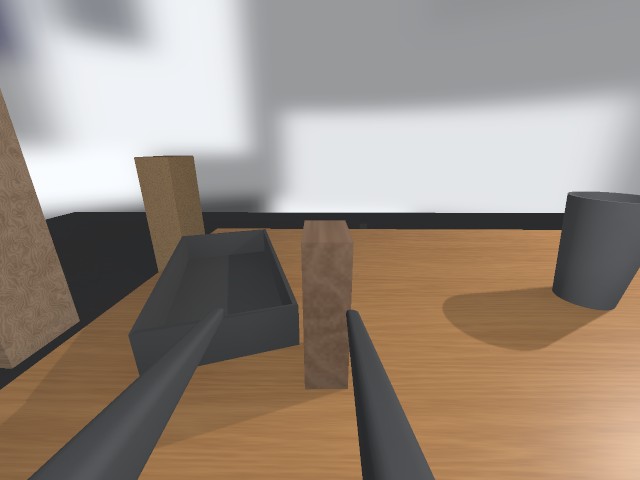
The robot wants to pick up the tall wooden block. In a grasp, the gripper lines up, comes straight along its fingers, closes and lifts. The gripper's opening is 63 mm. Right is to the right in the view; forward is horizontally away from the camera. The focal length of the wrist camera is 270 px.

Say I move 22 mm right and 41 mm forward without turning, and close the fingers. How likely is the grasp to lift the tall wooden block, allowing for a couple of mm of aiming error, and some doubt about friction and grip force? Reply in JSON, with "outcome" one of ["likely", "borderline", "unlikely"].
{"outcome": "likely"}
